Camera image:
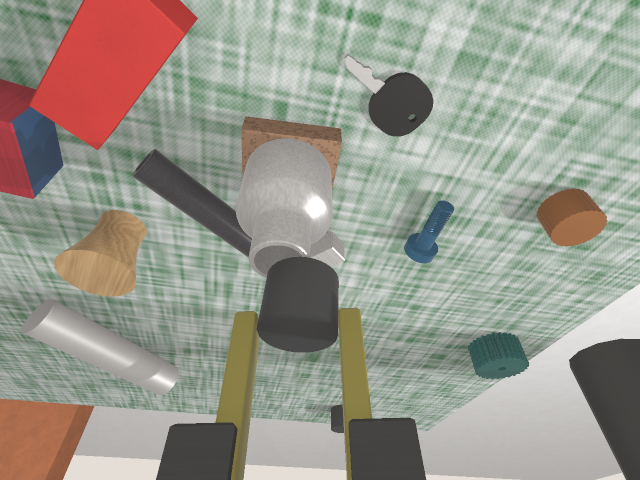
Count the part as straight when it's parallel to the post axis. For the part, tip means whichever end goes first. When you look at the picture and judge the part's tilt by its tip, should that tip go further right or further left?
The tip should go further left.
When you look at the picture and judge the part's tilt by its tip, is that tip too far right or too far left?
The tip is too far right.
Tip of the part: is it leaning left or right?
Right.
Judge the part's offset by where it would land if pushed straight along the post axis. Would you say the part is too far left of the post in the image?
No
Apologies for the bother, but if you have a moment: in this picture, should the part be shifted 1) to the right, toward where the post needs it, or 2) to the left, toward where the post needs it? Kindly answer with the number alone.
2
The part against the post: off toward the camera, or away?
away
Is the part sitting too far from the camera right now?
Yes
